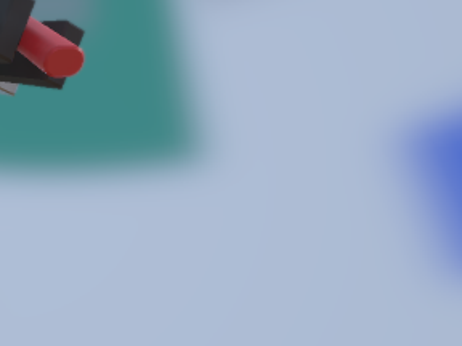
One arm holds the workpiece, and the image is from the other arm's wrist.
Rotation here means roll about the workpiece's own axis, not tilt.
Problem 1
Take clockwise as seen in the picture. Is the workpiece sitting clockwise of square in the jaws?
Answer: No
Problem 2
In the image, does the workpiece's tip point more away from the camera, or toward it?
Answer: Toward
